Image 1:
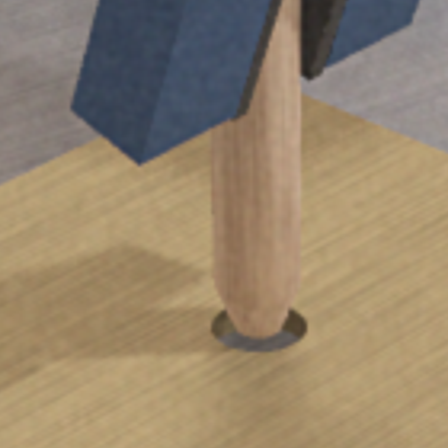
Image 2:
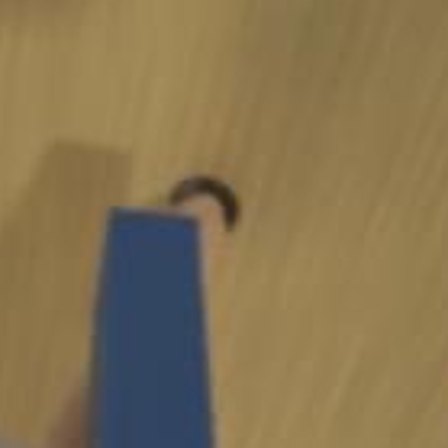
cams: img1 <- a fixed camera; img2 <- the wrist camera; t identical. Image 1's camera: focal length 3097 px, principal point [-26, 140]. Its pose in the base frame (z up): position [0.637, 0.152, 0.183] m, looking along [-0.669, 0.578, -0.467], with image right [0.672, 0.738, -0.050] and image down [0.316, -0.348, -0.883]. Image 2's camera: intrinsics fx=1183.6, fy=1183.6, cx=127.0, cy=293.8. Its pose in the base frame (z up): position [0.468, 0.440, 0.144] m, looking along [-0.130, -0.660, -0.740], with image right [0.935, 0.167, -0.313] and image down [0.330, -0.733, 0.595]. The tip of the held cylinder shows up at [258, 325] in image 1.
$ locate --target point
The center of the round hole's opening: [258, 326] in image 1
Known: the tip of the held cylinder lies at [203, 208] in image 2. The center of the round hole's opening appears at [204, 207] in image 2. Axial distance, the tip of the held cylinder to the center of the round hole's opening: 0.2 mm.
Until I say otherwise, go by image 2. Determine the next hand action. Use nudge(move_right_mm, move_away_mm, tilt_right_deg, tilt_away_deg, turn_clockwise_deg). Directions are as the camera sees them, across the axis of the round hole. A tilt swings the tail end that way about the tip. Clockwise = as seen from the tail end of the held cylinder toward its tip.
nudge(0.0, -0.1, 0, -1, 0)
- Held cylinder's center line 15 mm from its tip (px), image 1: [256, 196]
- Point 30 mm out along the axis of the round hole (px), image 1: [256, 61]
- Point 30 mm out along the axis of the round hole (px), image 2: [133, 351]
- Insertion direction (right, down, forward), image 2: [0.31, -0.59, 0.74]
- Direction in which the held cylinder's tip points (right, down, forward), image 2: [0.31, -0.60, 0.73]
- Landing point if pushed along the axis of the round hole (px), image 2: [204, 208]
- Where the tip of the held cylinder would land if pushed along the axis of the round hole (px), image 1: [258, 327]
